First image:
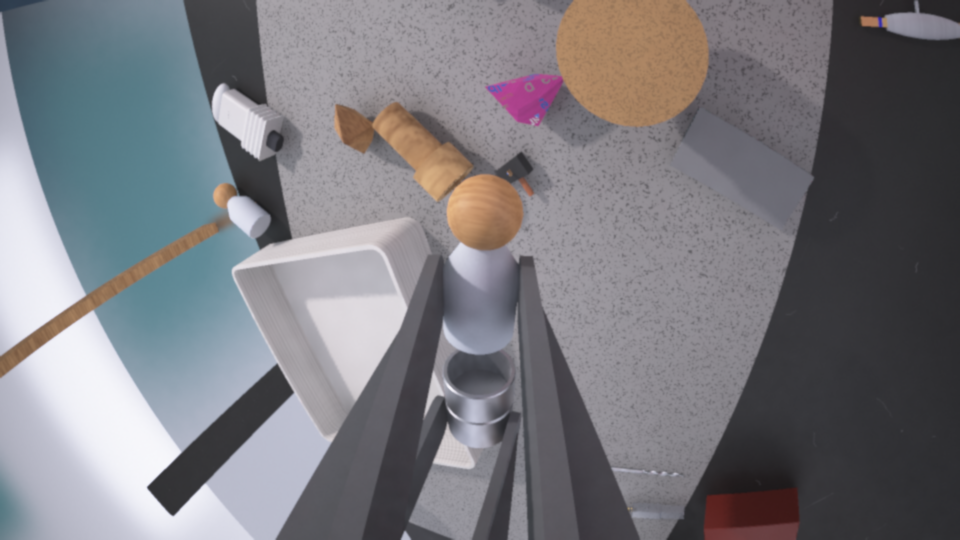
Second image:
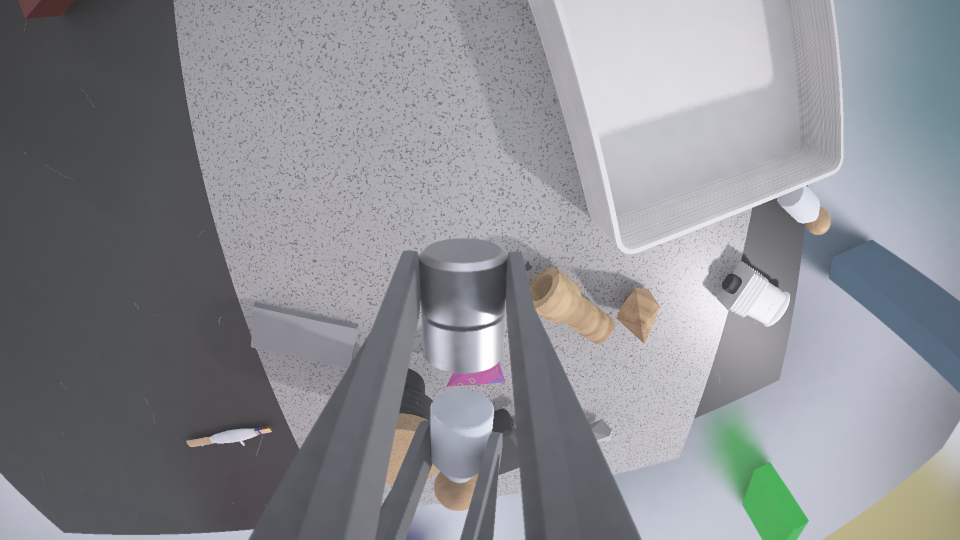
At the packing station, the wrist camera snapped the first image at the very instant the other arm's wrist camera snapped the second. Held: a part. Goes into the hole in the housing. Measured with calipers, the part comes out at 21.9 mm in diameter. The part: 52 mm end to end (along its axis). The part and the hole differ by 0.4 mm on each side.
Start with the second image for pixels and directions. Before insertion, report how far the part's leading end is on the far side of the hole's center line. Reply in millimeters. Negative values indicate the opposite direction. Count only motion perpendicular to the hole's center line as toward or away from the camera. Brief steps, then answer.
The second image: leading end at x=462, y=407, hole at x=463, y=351
The first image: leading end at x=478, y=329, hole at x=479, y=369
Let g be the gap along the axis, d the offset away from the second image's camera, and s the offset to the right in the second image
s ≈ -0.6 mm
In the second image it looks 19.4 mm out along the axis: 0.85 g - 0.52 d = 19.4
In the first image it looks 12.5 mm out along the axis: 0.64 g + 0.73 d + 0.24 s = 12.5
Solving: g = 21.8 mm, d = -1.8 mm
Answer: -1.8
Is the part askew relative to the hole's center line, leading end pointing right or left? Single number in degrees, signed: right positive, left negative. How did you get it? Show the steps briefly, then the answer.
Leading end at x=462, y=407
50 mm back along its center line: x=457, y=498
If it were straight, that would be at x=464, y=500
The difference has a component of 6.0 px left
At about 2.45 px/mm, that's 6.0 / 2.45 = 2.4 mm
Its rear end leans asin(2.4 / 50) = 3° that way, so its leading end points right
Answer: 3
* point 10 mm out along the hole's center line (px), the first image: x=478, y=350
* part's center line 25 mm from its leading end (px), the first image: x=482, y=266
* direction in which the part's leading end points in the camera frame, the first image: [-0.04, 0.79, 0.61]
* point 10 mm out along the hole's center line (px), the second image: x=463, y=377
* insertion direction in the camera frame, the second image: [0.01, -0.93, -0.36]
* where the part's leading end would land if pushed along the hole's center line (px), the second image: x=461, y=354
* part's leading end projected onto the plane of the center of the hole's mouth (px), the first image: x=479, y=373
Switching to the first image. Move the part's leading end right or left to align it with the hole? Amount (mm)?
0.1 mm left
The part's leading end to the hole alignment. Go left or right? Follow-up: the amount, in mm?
0.1 mm left
